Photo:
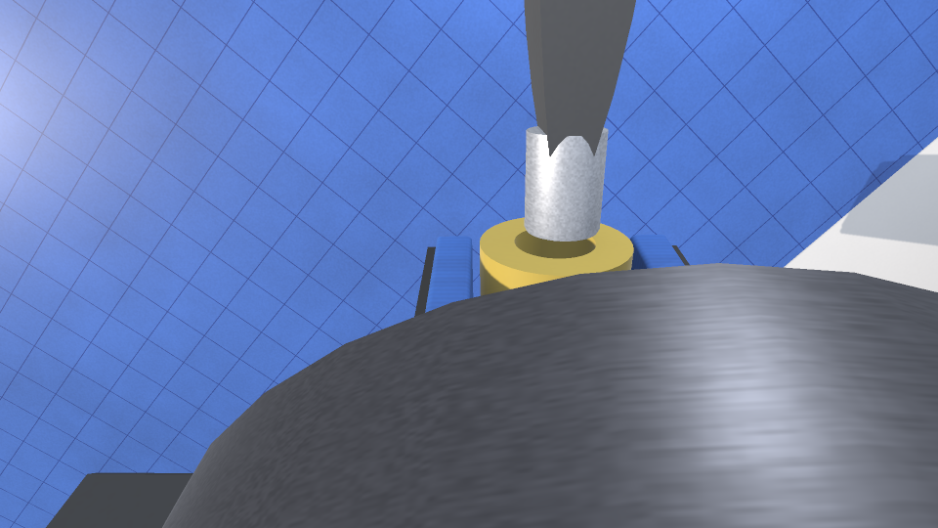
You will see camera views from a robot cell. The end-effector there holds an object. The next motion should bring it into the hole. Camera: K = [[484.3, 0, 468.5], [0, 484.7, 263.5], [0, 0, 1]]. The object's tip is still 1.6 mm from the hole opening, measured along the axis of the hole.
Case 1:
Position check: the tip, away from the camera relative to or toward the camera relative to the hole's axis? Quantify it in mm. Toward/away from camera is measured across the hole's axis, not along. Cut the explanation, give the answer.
Away, 1.5 mm
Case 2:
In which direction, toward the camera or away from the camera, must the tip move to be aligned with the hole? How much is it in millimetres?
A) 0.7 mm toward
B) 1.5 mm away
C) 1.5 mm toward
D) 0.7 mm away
C
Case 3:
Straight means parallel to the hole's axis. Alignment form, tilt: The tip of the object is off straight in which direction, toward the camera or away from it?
The tip is off straight by 2.1° toward the camera.
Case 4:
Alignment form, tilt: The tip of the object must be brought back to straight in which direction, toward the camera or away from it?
The tip must be brought back 2.1° away from the camera.
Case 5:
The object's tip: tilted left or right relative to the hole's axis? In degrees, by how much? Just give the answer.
Right, 0.5°
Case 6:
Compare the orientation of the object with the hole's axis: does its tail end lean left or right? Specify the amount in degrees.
Left, 0.5°
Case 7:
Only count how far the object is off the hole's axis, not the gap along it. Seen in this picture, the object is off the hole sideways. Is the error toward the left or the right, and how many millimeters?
Toward the right, 0.9 mm
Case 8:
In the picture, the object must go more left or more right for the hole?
More left
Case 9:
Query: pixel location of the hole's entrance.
(554, 241)
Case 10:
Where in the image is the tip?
(561, 228)
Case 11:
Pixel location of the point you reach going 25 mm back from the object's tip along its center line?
(570, 57)
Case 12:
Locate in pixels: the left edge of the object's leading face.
(526, 227)
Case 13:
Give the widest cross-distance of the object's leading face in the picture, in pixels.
71 px
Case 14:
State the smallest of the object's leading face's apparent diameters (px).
23 px
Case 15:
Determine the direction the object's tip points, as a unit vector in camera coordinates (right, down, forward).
[0.02, 0.92, 0.40]
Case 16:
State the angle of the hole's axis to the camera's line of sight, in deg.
67.3°
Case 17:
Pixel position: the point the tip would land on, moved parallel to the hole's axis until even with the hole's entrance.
(560, 238)
